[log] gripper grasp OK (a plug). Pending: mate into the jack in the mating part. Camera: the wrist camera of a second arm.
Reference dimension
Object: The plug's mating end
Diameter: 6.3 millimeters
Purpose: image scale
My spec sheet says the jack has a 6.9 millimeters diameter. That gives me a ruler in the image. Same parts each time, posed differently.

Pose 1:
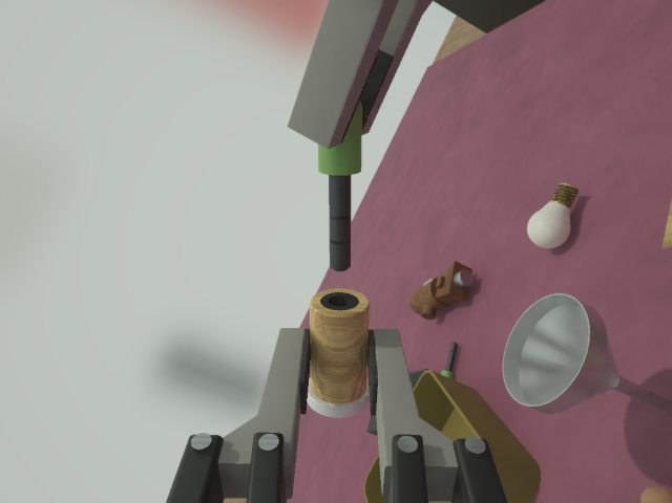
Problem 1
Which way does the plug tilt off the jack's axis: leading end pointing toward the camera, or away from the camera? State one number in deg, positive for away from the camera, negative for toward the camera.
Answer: 0
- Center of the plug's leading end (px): (340, 268)

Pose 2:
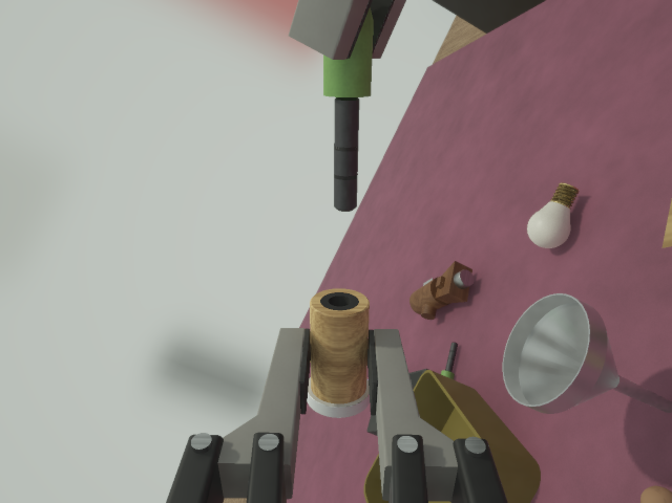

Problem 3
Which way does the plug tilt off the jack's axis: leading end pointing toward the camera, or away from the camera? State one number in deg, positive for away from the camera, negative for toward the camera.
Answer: 0
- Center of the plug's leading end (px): (345, 209)

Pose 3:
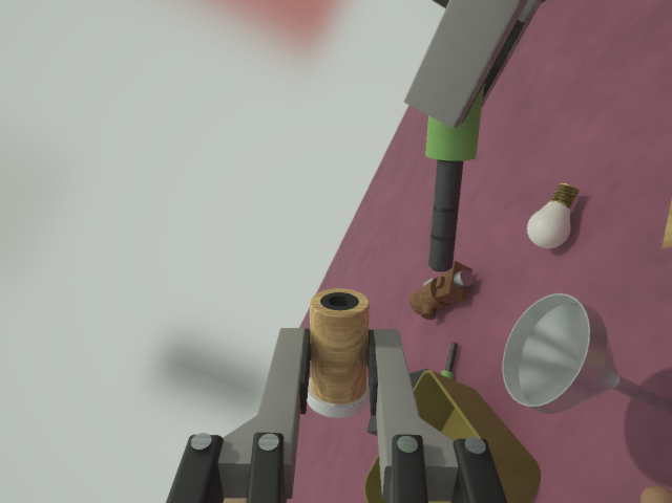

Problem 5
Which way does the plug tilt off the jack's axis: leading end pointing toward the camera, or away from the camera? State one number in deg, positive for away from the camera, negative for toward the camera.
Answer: 0
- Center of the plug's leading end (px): (440, 268)
